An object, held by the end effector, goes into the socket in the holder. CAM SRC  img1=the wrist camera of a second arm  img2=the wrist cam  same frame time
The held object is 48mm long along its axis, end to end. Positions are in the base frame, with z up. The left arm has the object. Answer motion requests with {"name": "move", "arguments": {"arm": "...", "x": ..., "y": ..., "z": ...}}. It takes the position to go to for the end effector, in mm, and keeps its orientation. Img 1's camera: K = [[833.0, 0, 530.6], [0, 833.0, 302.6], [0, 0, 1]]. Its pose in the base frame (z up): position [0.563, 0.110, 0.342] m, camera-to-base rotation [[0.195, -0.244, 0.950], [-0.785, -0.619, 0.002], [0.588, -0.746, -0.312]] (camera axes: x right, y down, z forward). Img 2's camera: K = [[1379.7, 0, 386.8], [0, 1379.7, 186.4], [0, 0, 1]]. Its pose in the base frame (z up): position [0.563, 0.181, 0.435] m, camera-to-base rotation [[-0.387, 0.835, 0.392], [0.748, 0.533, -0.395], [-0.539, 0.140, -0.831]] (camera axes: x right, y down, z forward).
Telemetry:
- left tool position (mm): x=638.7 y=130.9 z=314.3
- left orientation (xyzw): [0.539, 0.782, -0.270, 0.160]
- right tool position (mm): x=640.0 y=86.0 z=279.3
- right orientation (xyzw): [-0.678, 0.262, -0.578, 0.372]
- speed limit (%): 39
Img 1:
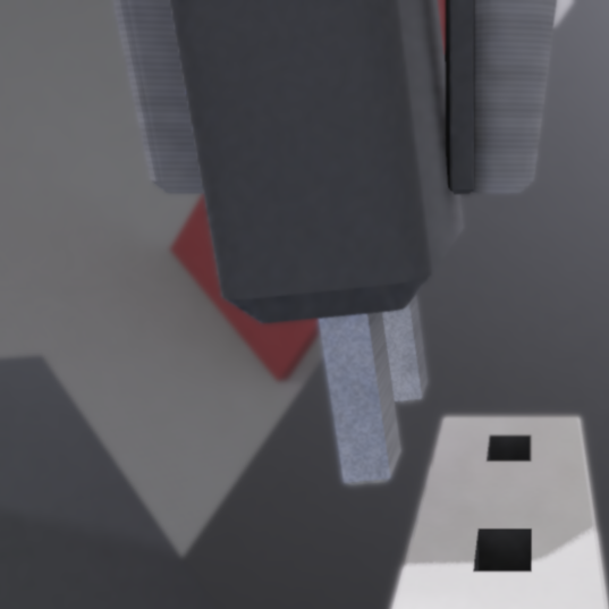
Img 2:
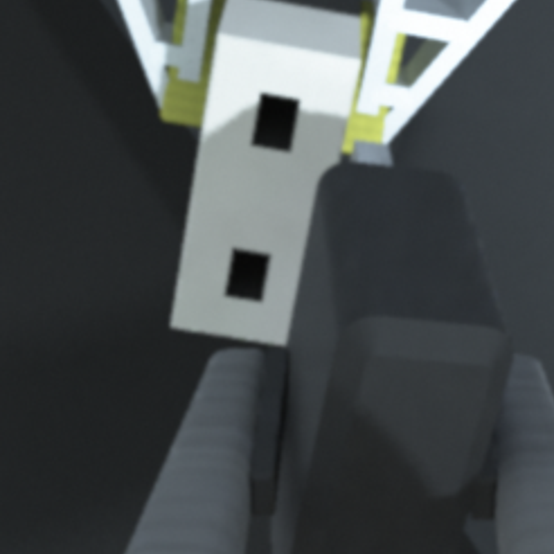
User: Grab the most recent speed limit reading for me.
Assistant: 39%

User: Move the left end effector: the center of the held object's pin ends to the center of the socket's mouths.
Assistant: {"name": "move", "arguments": {"arm": "left", "x": 641.1, "y": 117.8, "z": 315.3}}
